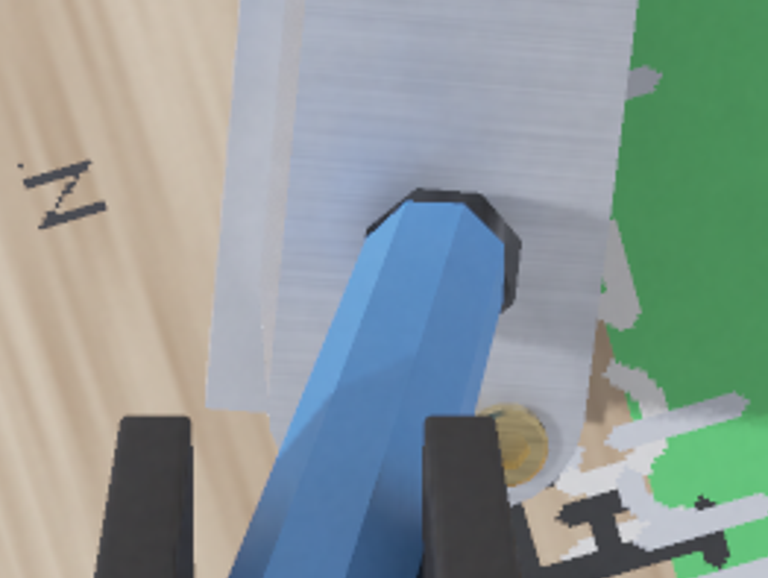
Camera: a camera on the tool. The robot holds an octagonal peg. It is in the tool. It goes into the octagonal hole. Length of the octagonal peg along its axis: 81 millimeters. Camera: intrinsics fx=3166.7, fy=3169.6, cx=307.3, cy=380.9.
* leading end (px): (434, 269)
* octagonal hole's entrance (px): (440, 266)
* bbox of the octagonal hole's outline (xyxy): [360, 188, 520, 342]
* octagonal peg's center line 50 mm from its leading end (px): (346, 537)
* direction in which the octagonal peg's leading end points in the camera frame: [0.13, -0.33, 0.94]
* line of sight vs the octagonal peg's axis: 18.0 deg
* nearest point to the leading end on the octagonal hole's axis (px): (445, 282)
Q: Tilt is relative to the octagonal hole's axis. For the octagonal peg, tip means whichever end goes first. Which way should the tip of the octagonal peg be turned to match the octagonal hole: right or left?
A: Left
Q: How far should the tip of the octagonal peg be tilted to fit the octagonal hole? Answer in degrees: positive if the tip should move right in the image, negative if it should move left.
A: -9.7°
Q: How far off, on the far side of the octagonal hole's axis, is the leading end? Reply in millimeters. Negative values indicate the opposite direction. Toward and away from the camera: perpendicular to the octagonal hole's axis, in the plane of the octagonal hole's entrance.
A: -1.1
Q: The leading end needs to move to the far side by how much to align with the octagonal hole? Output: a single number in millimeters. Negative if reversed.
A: 1.1
